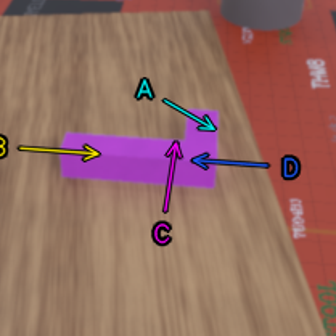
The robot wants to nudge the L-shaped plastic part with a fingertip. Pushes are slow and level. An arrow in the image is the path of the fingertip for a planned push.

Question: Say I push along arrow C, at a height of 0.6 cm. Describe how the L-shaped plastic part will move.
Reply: It slides, and turns counterclockwise by about 40° (seen from above).
